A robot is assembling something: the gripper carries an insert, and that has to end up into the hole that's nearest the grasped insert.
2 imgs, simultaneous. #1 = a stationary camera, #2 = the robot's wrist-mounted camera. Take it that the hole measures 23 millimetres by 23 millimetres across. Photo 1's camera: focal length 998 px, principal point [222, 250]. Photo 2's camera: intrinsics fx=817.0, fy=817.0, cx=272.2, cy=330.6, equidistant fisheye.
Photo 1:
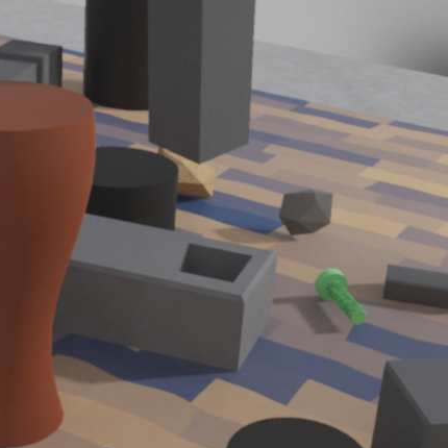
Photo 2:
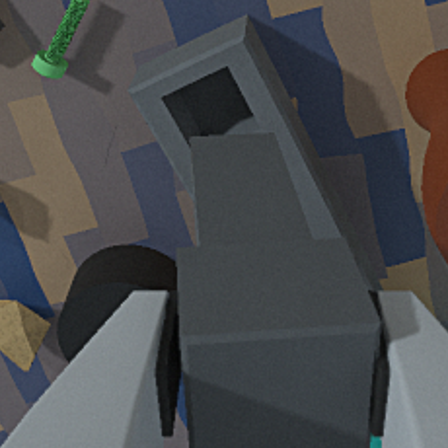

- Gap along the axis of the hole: 43 mm
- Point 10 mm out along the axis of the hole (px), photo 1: [212, 234]
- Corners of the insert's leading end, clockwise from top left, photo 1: [148, 141], [198, 122], [248, 143], [199, 164]
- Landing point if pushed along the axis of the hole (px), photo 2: [239, 115]
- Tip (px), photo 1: [198, 142]
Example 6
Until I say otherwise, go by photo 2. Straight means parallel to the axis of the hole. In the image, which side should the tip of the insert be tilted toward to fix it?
Right
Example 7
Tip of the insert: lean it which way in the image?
Right
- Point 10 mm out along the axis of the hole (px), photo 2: [208, 124]
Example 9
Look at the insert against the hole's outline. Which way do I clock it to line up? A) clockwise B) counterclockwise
B
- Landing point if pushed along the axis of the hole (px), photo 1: [189, 267]
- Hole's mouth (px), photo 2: [211, 112]
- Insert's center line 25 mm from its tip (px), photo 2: [241, 213]
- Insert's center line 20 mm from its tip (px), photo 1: [200, 81]
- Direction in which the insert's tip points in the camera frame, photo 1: [-0.03, 0.86, 0.51]
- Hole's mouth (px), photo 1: [210, 262]
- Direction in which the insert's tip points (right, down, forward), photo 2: [-0.12, -0.55, 0.83]
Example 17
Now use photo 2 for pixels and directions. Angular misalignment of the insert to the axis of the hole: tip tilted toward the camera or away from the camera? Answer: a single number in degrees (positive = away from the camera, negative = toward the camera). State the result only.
4
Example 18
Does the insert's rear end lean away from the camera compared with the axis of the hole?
No
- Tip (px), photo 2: [233, 173]
